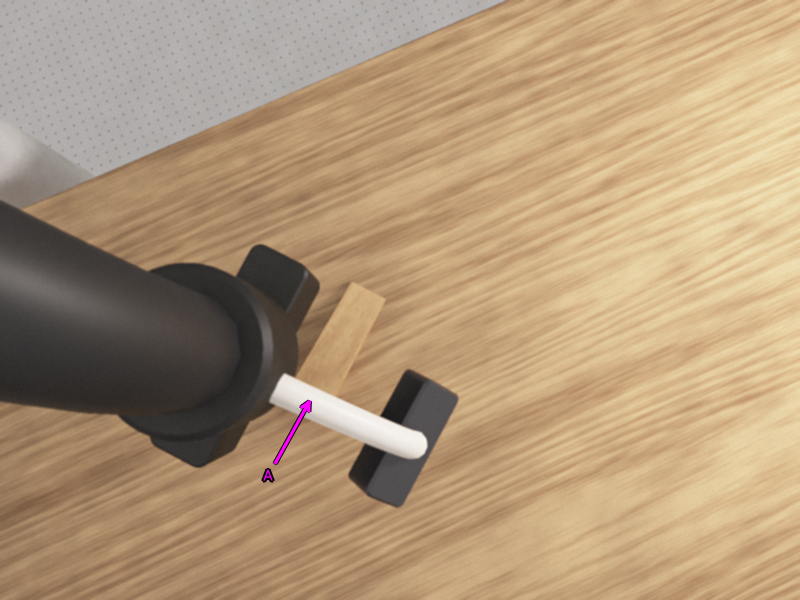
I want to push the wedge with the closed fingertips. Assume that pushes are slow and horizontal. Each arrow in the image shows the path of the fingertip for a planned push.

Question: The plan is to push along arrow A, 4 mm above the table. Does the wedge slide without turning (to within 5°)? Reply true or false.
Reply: true
